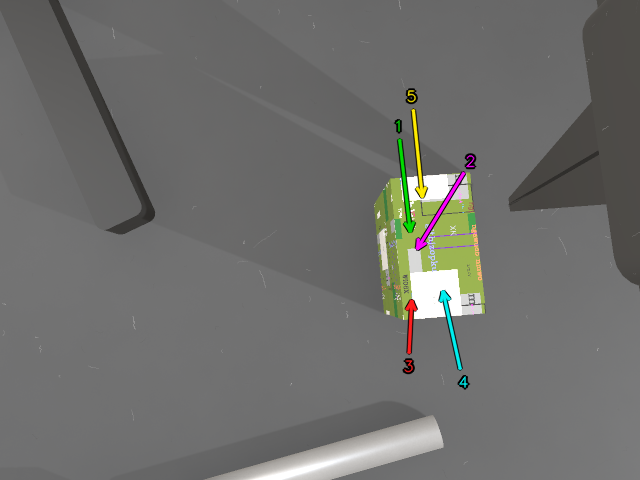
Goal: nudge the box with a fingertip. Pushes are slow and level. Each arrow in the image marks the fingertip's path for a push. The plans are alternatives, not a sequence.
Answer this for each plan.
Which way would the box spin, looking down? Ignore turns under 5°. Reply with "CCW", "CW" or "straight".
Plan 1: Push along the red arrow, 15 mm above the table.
straight
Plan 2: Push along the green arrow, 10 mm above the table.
straight
